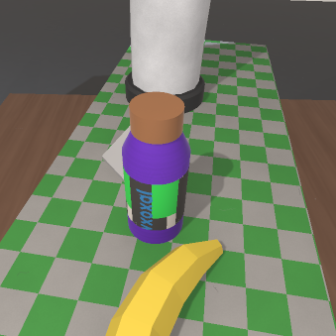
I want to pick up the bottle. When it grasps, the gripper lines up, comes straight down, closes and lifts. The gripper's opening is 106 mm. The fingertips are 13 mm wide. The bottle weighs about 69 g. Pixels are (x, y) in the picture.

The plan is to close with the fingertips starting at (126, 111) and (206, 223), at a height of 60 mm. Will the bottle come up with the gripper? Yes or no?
Yes
